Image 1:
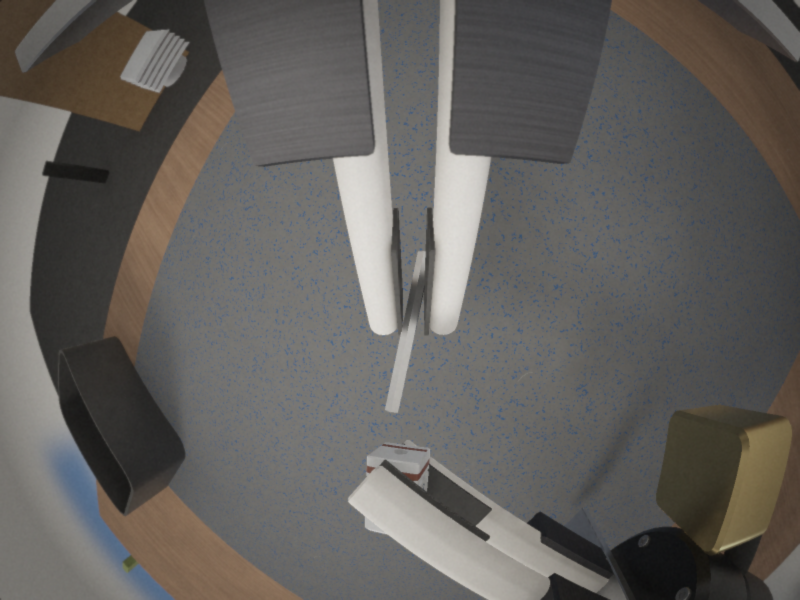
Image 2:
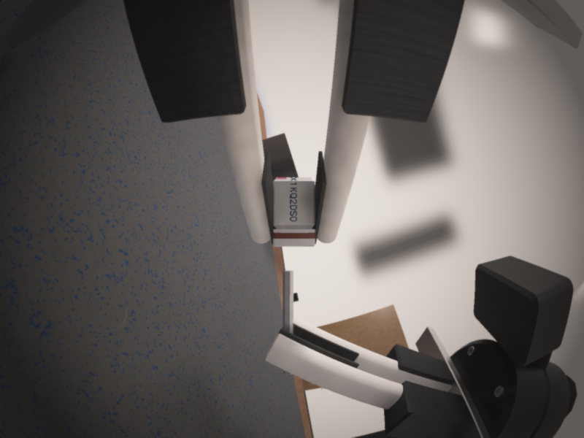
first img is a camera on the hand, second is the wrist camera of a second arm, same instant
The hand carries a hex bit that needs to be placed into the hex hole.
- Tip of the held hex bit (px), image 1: (391, 411)
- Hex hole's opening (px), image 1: (400, 451)
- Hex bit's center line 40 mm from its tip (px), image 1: (421, 269)
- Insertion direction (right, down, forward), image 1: [-0.06, 0.99, -0.16]
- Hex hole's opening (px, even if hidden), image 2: (294, 244)
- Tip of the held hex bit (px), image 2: (288, 270)
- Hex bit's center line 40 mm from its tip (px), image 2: (288, 363)
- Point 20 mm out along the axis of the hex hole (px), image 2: (294, 296)
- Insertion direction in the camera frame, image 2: [0.00, -1.00, 0.00]
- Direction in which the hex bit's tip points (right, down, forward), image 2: [0.00, -0.99, 0.16]
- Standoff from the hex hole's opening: 10.7 mm
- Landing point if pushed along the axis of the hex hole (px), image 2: (288, 243)
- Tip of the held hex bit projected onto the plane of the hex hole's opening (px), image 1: (389, 447)

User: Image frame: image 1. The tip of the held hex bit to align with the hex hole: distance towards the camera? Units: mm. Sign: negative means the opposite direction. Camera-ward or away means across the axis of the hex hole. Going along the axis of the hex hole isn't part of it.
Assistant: 3.3

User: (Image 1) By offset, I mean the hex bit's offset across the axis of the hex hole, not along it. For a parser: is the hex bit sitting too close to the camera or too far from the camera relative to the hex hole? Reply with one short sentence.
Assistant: It is too far from the camera.

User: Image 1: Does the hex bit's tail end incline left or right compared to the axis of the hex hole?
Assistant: Right

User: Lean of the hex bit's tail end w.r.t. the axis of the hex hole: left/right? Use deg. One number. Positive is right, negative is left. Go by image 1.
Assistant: 9

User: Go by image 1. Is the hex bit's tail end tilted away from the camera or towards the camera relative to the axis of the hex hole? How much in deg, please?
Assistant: Towards, 2 deg

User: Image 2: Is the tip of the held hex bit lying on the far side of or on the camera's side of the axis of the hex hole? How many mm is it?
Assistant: Far side, 3.8 mm

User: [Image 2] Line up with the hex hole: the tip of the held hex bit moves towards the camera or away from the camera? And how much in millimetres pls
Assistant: Towards, 3.8 mm
